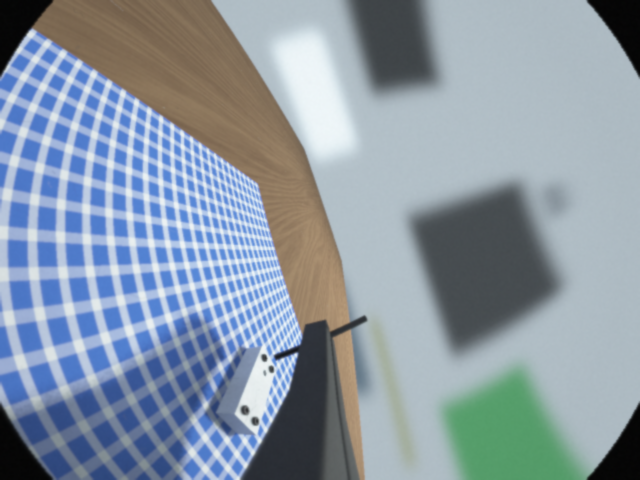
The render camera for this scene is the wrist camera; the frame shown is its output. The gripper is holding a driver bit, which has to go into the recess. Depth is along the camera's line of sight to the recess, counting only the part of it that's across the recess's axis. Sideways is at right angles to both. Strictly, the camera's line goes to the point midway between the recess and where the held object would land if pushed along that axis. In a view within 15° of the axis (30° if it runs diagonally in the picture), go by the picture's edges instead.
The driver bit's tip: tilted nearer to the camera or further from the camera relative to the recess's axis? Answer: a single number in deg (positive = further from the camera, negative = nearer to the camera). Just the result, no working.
-14
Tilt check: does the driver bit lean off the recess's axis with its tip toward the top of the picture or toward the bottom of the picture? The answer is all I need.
down
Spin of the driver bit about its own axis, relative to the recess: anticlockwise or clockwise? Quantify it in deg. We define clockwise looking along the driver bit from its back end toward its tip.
Can't tell exactly from this view: somewhere between 22 degrees clockwise and 45 degrees anticlockwise. I'd look again from closer, or from another side.
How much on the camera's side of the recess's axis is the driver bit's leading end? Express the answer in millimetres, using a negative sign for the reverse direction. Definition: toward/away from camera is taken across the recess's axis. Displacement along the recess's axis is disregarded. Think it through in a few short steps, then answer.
Tip at (274, 357), recess at (264, 372)
Gap along the axis ≈ 10.5 mm
Pushed straight in, it lands at (256, 360)
Its miss has a component of 6.0 px nearer to the camera
Scale that way ≈ 0.92 px/mm
Offset = 6.0 / 0.92 = 6.5 mm
Final answer: +6.5
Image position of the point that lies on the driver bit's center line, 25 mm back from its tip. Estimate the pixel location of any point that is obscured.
(320, 339)
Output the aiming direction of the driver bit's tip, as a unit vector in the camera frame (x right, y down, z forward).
[-0.91, 0.36, -0.20]
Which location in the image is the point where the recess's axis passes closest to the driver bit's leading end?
(282, 370)
